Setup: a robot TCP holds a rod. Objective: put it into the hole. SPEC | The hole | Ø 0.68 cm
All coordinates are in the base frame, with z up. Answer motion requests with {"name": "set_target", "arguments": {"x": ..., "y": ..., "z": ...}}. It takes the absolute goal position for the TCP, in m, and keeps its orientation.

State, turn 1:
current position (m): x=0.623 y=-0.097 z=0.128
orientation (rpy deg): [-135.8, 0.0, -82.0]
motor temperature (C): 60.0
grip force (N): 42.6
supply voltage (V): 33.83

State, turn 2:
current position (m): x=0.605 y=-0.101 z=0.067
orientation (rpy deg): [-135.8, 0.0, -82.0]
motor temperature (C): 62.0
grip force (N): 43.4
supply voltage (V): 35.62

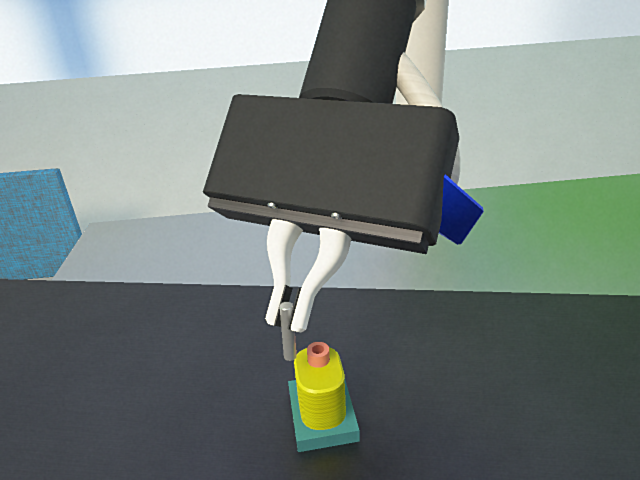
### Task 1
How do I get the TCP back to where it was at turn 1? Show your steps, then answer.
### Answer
Now at x=0.605 y=-0.101 z=0.067
Move by x=0.018 y=0.004 z=0.061
x: 0.605 + 0.018 = 0.623
y: -0.101 + 0.004 = -0.097
z: 0.067 + 0.061 = 0.128
=> {"name": "set_target", "arguments": {"x": 0.623, "y": -0.097, "z": 0.128}}
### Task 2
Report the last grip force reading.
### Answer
43.4 N
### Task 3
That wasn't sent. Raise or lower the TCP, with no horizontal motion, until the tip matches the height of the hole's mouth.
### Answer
{"name": "set_target", "arguments": {"x": 0.605, "y": -0.101, "z": 0.061}}
